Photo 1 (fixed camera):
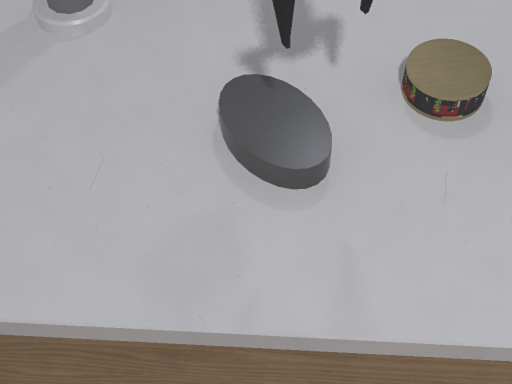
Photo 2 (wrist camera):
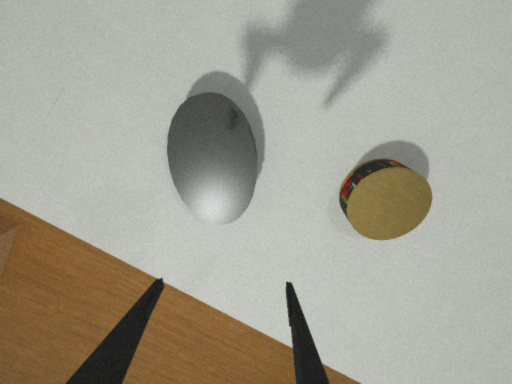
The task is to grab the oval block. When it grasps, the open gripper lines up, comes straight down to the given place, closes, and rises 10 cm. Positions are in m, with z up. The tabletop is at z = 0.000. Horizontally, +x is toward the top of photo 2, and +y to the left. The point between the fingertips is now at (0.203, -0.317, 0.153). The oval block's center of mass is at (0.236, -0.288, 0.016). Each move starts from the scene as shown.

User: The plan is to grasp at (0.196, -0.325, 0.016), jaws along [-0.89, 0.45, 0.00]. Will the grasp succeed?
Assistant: No

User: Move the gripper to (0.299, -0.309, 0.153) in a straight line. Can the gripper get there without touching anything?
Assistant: Yes

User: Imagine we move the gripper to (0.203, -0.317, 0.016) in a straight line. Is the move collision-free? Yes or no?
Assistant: No

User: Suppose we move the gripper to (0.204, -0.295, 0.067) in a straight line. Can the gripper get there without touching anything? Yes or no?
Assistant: Yes
